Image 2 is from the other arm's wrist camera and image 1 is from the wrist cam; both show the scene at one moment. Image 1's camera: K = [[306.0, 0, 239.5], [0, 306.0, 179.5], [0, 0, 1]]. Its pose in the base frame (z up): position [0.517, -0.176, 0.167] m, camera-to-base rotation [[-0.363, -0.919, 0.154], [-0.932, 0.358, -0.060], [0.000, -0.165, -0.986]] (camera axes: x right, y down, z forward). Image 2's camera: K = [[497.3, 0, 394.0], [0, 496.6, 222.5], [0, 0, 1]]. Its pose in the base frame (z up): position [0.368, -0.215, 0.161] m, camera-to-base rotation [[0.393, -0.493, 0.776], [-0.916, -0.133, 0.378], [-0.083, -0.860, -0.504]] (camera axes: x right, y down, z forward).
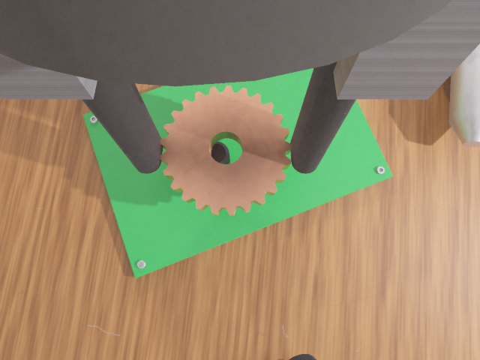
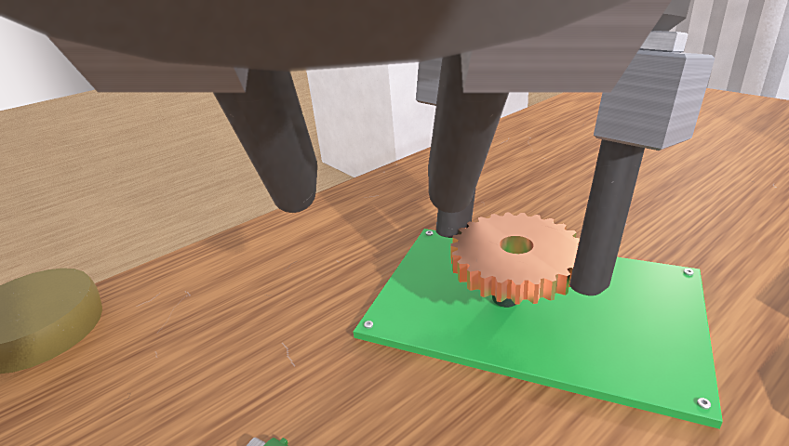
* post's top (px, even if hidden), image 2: [507, 270]
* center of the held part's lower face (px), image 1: [226, 153]
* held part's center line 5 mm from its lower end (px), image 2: [516, 253]
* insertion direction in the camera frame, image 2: [0.08, 0.86, 0.50]

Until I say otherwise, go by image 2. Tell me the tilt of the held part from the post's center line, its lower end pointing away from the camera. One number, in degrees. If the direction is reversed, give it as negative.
0.0
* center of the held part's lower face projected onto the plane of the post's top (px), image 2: [514, 277]
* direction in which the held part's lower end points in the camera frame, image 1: [0.00, 0.16, 0.99]

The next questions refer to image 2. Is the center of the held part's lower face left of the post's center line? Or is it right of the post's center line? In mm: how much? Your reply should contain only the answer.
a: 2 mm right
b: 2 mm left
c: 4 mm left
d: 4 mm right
d
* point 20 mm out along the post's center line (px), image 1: [212, 141]
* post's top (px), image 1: [216, 153]
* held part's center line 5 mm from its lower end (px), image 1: [226, 150]
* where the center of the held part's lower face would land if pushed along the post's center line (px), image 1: [227, 157]
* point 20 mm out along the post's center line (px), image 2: [508, 233]

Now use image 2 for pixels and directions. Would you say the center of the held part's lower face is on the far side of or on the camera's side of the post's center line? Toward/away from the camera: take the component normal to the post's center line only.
camera's side
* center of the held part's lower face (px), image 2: [515, 262]

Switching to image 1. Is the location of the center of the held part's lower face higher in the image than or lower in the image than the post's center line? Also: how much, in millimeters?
2 mm lower

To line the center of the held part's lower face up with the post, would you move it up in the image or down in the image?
up
